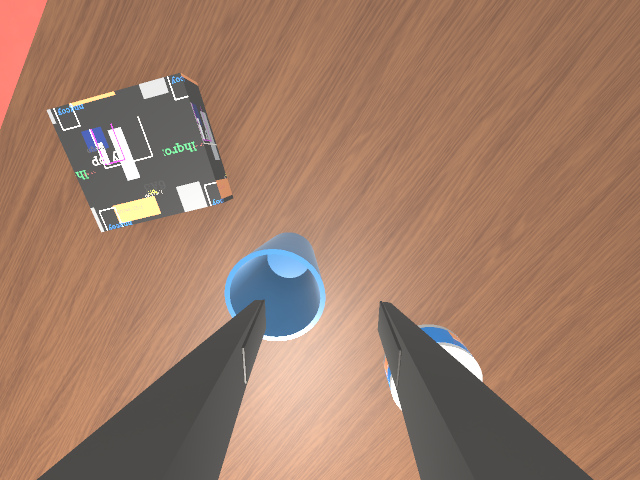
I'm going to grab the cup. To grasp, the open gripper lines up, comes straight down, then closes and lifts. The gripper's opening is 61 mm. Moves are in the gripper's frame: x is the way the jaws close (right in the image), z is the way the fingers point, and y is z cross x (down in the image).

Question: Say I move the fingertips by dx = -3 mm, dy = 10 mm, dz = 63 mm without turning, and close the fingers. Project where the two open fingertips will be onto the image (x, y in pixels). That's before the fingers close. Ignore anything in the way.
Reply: (278, 283) and (359, 284)

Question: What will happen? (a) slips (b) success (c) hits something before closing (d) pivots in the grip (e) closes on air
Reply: b
